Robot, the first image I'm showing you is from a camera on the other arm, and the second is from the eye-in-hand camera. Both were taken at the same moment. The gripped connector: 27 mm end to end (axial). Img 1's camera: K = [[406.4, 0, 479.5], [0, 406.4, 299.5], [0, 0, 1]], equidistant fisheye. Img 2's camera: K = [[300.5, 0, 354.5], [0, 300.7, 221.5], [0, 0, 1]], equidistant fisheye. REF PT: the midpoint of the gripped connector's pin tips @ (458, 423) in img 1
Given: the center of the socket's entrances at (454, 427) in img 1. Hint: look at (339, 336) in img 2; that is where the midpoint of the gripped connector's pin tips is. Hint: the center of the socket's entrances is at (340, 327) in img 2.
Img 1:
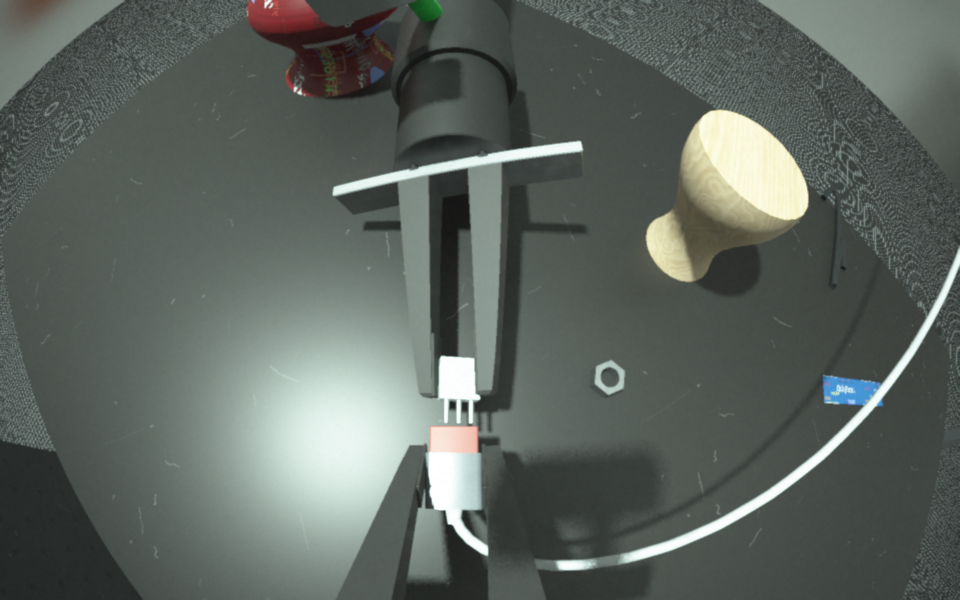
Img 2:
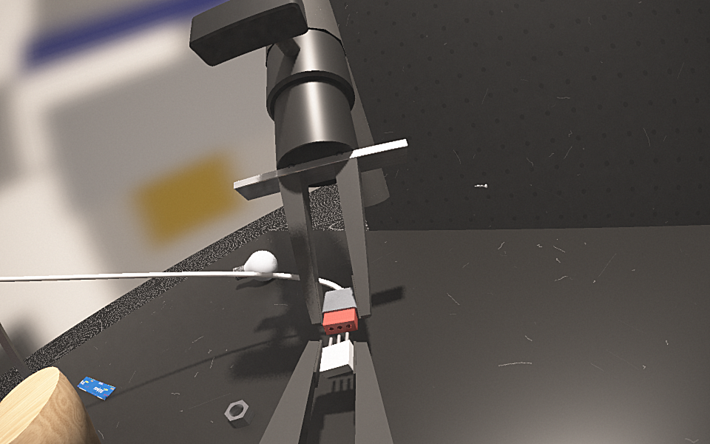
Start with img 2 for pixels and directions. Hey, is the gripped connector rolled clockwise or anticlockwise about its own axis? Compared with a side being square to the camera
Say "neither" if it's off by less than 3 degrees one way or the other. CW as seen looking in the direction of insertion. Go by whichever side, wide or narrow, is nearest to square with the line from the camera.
Anticlockwise

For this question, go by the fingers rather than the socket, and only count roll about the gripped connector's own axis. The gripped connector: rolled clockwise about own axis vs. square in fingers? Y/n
No

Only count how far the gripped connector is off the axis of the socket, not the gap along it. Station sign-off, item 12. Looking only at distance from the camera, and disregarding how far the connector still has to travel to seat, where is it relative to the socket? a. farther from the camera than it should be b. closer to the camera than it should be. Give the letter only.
a

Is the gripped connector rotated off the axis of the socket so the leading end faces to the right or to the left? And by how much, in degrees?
0 degrees

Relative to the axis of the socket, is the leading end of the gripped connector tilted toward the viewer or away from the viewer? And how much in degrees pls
0 degrees

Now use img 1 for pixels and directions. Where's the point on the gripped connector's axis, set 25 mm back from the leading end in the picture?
(459, 363)

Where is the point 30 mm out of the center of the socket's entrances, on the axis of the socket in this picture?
(455, 354)

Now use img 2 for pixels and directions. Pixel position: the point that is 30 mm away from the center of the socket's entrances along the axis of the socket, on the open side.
(336, 366)

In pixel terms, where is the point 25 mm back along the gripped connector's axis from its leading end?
(336, 368)

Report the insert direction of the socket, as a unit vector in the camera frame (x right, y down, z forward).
[0.01, -0.35, 0.94]

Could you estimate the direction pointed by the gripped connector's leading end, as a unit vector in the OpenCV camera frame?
[0.01, -0.35, 0.94]

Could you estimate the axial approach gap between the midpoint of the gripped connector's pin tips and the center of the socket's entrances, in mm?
2.3 mm

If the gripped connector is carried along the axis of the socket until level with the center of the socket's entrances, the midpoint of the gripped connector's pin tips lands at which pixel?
(339, 333)

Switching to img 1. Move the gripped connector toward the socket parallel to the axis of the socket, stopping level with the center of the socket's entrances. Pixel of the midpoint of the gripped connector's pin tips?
(458, 428)
